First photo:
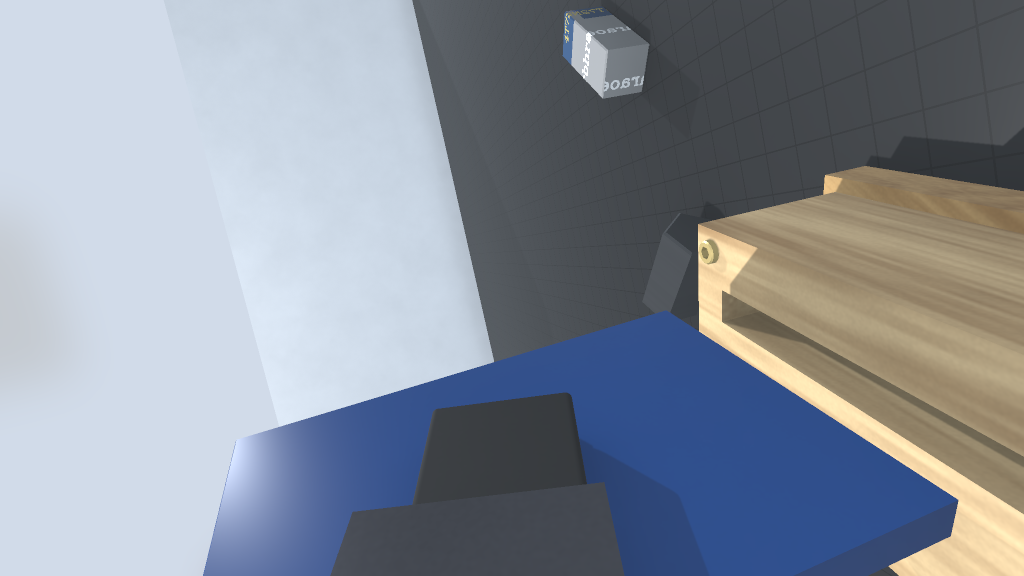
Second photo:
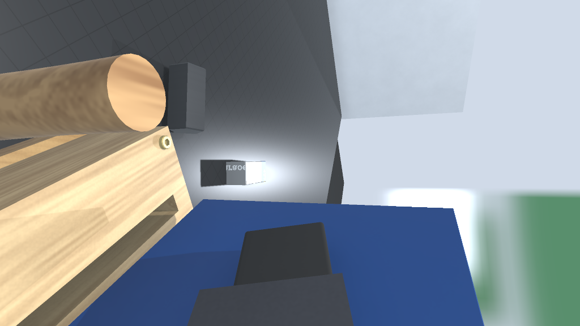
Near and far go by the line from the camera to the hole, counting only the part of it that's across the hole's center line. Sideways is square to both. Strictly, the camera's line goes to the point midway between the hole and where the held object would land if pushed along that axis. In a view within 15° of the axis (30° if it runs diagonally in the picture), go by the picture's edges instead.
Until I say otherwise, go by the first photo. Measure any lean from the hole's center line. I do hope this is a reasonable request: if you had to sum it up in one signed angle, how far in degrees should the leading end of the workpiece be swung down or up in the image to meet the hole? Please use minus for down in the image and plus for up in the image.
-2°

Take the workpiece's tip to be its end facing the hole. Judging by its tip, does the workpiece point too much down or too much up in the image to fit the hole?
up
